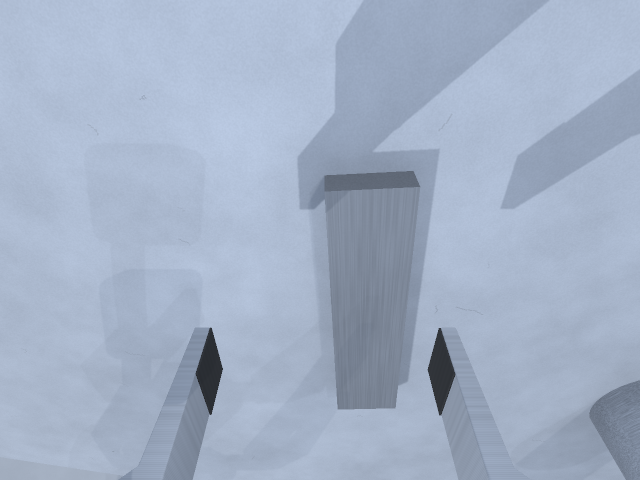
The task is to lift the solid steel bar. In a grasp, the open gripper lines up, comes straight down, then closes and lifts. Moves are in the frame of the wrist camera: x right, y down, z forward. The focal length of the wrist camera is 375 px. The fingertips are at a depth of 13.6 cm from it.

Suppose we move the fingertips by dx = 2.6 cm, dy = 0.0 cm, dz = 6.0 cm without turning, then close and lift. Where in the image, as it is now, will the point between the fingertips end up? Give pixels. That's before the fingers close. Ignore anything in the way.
(373, 316)

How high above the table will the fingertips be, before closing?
0.7 cm

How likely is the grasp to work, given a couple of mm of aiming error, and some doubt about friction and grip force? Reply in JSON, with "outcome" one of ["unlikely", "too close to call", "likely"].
{"outcome": "likely"}

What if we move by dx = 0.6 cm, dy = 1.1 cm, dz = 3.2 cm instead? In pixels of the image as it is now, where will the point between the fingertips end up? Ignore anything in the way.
(336, 352)
